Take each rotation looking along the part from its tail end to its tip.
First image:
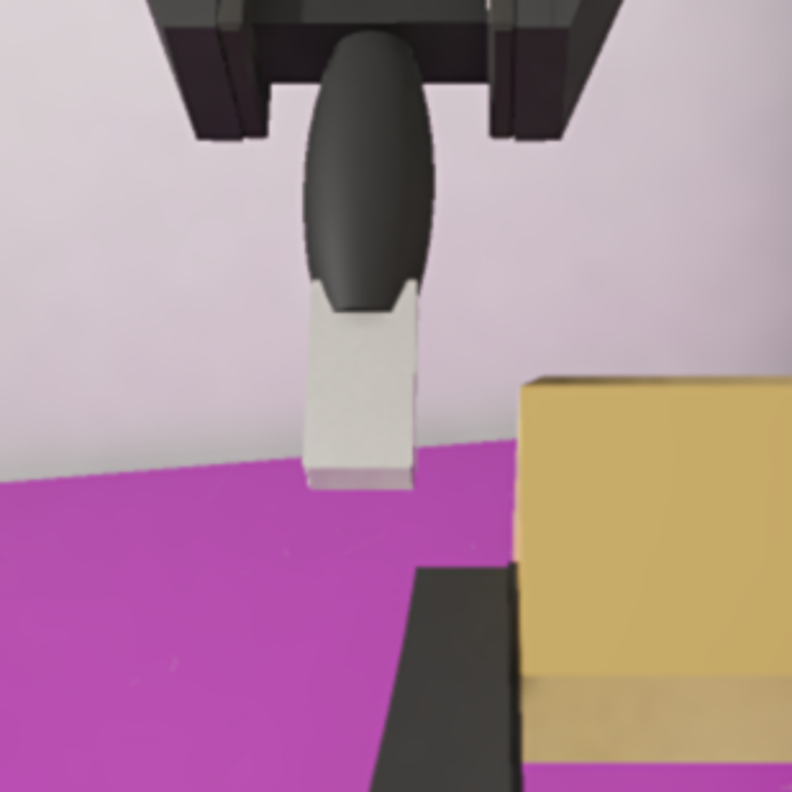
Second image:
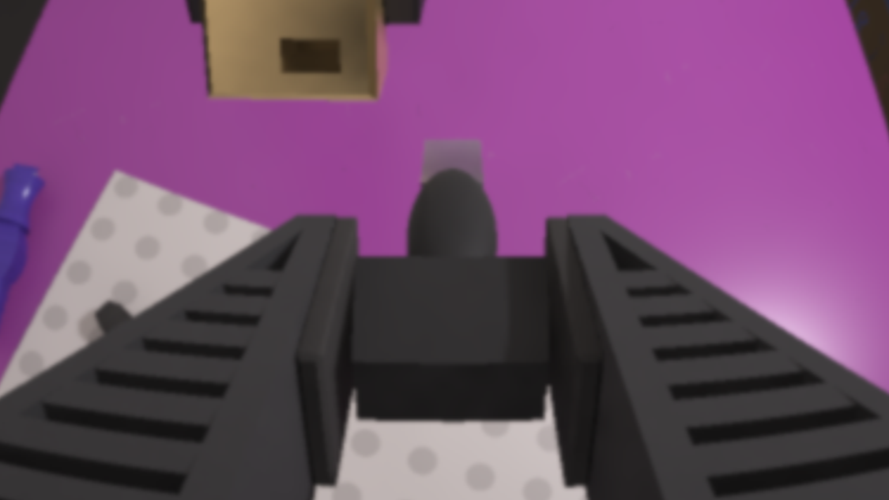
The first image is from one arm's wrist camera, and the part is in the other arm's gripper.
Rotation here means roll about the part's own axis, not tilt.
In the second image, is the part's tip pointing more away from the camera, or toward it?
Away
